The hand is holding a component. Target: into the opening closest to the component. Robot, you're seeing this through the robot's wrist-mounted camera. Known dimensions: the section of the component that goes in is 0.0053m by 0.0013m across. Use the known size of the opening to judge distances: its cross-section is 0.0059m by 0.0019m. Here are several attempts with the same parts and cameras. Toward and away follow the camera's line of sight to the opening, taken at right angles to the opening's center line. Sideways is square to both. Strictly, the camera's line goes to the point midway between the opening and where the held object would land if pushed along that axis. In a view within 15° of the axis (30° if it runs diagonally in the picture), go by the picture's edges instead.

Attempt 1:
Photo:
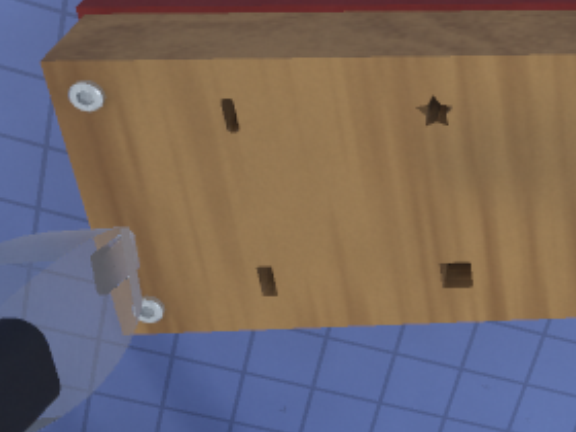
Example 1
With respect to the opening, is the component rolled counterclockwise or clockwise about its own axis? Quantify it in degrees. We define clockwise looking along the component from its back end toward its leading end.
2° counterclockwise

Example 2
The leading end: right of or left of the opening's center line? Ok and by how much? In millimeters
1.8 mm left

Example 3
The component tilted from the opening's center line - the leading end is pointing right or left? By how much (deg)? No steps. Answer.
9° right
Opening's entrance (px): (229, 116)
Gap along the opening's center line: 40.5 mm

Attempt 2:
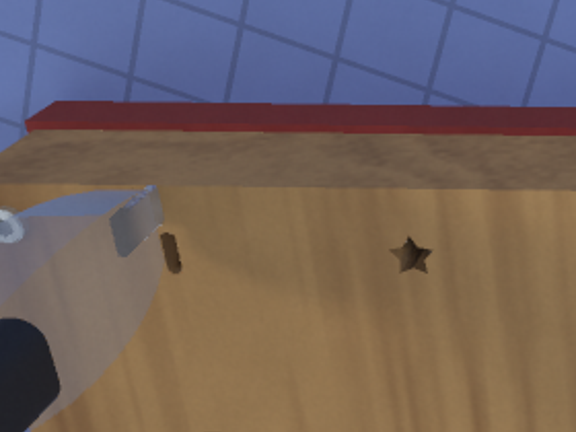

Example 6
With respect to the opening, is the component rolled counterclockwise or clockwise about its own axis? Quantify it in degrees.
1° counterclockwise

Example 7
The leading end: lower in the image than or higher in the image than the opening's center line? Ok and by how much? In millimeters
5.6 mm higher

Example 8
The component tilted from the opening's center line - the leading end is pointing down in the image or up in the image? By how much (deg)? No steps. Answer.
0°
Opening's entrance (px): (171, 253)
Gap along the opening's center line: 0.3 mm
